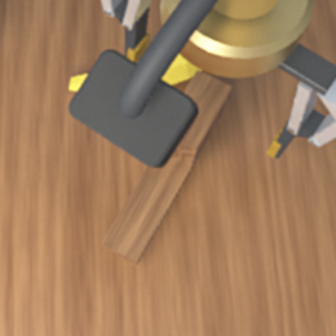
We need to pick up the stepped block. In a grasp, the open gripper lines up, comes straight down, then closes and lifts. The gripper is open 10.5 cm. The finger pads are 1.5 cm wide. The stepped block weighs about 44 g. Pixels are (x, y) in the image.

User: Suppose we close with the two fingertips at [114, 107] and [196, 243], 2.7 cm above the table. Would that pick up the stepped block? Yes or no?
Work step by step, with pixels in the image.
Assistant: Way in: clear.
Between the pads: nothing. They close 0.7 cm to the side of it.
Answer: No
